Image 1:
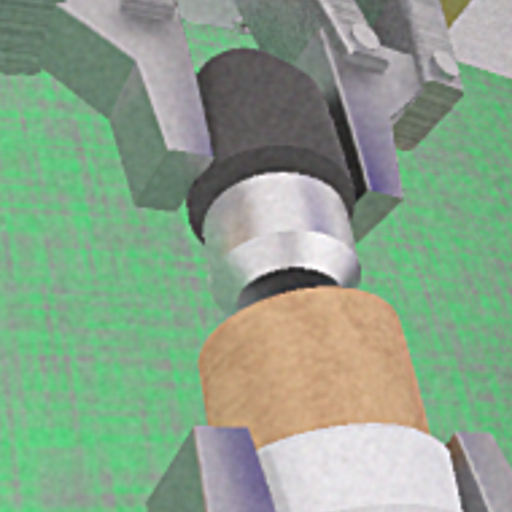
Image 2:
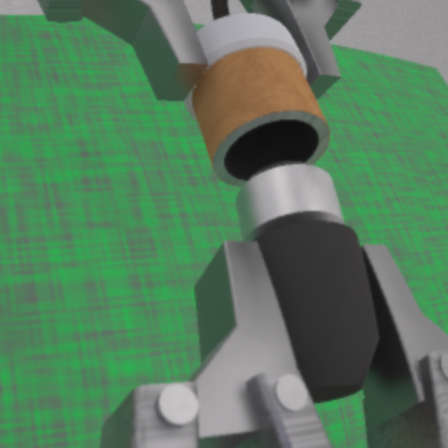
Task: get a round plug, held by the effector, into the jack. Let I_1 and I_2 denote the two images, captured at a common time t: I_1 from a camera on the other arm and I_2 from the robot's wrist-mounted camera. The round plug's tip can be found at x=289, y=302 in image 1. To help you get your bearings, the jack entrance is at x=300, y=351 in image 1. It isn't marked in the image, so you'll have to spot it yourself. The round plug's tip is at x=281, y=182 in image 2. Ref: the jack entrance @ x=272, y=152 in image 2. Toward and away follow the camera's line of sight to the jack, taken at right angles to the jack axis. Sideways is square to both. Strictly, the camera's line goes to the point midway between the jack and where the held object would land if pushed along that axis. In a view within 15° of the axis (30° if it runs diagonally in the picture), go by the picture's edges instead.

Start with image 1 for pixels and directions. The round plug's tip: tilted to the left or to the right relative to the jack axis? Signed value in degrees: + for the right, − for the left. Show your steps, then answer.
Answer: Tip at x=289, y=302
30 mm back along its center line: x=251, y=121
If it were straight, that would be at x=233, y=116
The difference has a component of 15.8 px to the right
At about 7.15 px/mm, that's 15.8 / 7.15 = 2.2 mm
Its rear end leans asin(2.2 / 30) = 4° that way, so its tip points to the left
Final answer: -4

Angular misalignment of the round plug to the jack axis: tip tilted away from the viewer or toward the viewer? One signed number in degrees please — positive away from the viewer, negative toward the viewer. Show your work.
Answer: Tip at x=289, y=302
30 mm back along its center line: x=251, y=121
If it were straight, that would be at x=233, y=116
The difference has a component of 9.2 px away from the viewer
At about 5.3 px/mm, that's 9.2 / 5.3 = 1.7 mm
Its rear end leans asin(1.7 / 30) = 3° that way, so its tip points toward the viewer
Final answer: -3
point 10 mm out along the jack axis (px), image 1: x=282, y=276
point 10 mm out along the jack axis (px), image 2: x=288, y=199
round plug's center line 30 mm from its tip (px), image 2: x=313, y=349
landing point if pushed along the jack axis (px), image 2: x=271, y=152
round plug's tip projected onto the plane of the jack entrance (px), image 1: x=301, y=351

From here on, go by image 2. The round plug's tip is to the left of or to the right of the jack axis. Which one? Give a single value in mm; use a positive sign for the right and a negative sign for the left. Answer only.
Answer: -0.2
